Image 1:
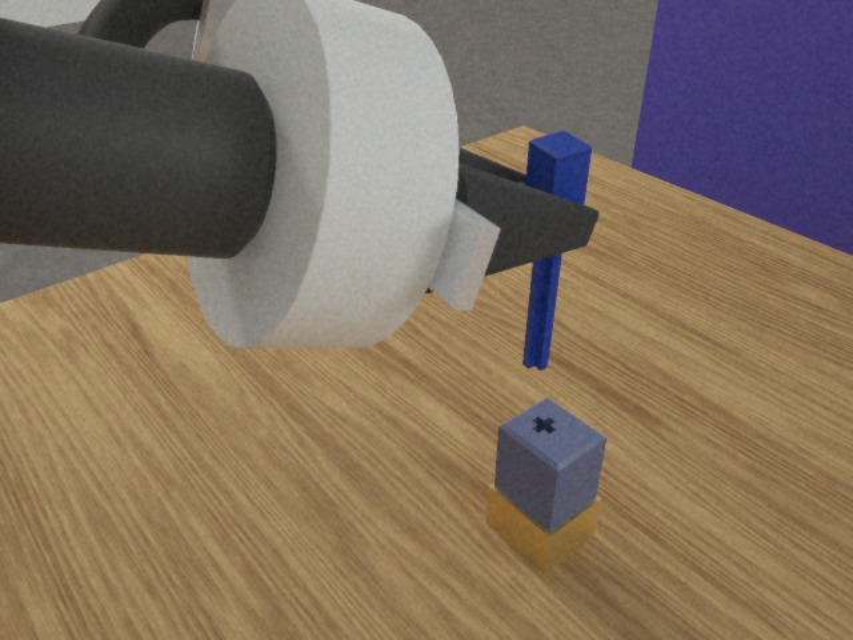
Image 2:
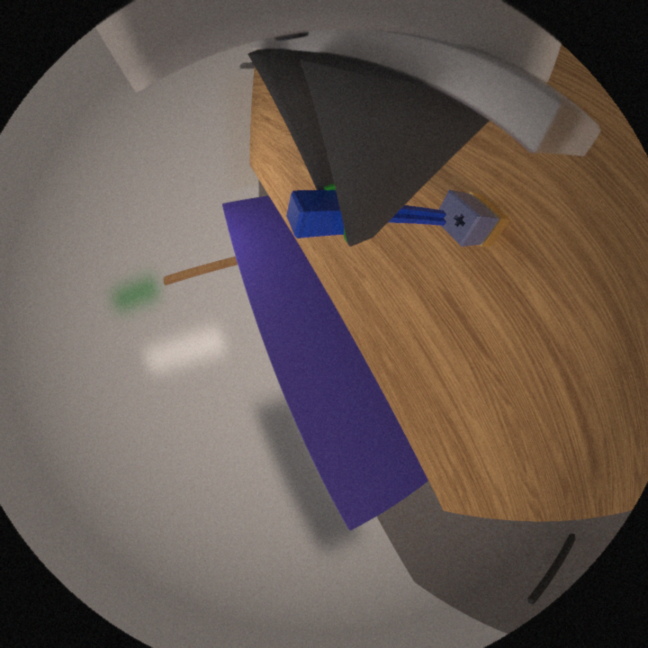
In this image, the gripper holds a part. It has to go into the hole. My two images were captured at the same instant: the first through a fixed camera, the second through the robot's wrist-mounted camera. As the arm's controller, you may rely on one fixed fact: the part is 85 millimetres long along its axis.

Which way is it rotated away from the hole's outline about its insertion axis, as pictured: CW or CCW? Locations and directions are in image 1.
CW

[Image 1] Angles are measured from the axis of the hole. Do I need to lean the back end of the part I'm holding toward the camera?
No.

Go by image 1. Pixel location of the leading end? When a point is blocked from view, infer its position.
(535,363)

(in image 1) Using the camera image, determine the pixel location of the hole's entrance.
(543,424)

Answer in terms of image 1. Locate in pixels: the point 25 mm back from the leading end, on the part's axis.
(541,307)

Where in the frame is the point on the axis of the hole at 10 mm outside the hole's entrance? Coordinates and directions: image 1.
(546,404)

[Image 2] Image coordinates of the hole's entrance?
(459,220)

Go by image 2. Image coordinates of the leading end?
(441,217)

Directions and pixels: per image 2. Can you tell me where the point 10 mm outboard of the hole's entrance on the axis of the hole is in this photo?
(451,220)

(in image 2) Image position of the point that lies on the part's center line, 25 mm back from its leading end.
(411,214)

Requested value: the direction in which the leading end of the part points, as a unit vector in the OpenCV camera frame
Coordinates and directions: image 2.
[0.91, -0.22, 0.35]

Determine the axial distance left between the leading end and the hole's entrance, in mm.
29

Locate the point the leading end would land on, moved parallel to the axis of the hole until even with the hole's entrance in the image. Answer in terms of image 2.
(465,219)

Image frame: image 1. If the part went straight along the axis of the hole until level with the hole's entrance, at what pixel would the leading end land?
(529,424)

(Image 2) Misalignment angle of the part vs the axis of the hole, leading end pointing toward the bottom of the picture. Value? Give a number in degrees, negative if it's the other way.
+3.2

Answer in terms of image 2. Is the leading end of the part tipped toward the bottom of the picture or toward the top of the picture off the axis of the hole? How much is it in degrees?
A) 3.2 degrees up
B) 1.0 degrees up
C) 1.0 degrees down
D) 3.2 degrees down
D

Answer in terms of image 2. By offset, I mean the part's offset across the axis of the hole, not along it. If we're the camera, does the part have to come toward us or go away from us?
away from us
